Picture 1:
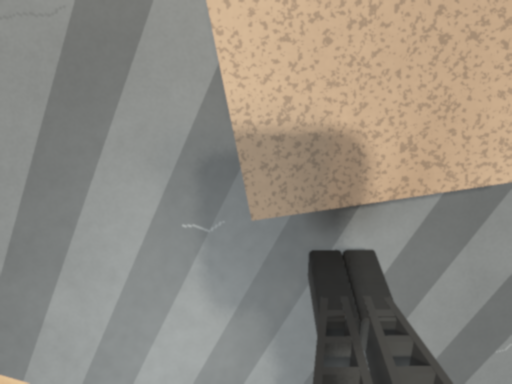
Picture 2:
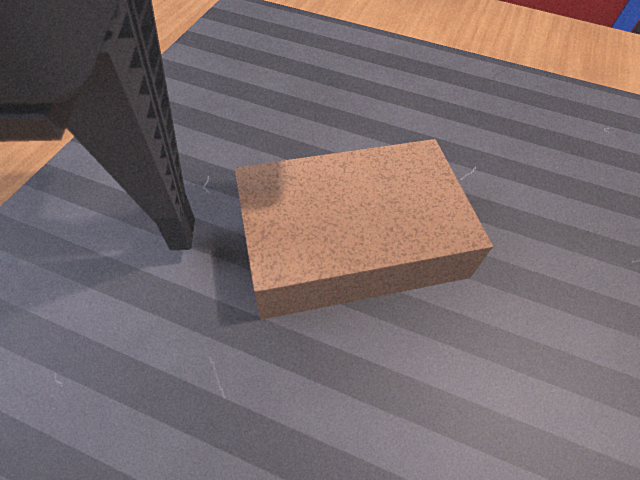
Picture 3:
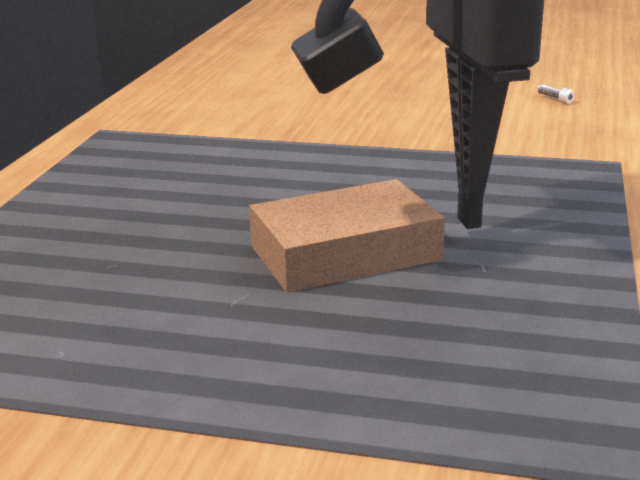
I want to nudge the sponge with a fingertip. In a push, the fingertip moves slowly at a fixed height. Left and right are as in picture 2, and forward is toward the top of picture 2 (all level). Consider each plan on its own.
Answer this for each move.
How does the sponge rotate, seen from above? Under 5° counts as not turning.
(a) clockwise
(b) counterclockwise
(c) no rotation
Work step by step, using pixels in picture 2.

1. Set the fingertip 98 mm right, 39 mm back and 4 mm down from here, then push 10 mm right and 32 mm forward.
Center of mass: [353, 223]
Path: [402, 320] to [416, 255]
Looking along the push, its line passes 32 mm right of the center of mass.
Pushing on the right turns it counterclockwise.
Answer: b

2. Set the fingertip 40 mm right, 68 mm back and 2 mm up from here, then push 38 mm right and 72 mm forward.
Center of mass: [353, 223]
Path: [256, 386] to [351, 227]
The line of the push goes through the center of mass.
The fingertip meets that side 41° from head-on, so it slides along it, and the force ends up left of the center of mass.
That turns it clockwise.
Answer: a

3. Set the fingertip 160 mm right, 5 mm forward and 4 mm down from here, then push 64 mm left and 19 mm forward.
Center of mass: [353, 223]
Path: [518, 237] to [384, 203]
Looking along the push, its line passes 23 mm right of the center of mass.
Pushing on the right turns it counterclockwise.
Answer: b

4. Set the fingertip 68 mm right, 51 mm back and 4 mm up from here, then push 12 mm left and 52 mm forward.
Center of mass: [353, 223]
Path: [334, 342] to [305, 229]
Looking along the push, its line passes 23 mm left of the center of mass.
Pushing on the left turns it clockwise.
Answer: a

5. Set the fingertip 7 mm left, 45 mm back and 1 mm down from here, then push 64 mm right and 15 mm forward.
Center of mass: [353, 223]
Path: [145, 328] to [306, 297]
Looking along the push, its line passes 30 mm right of the center of mass.
Pushing on the right turns it counterclockwise.
Answer: b
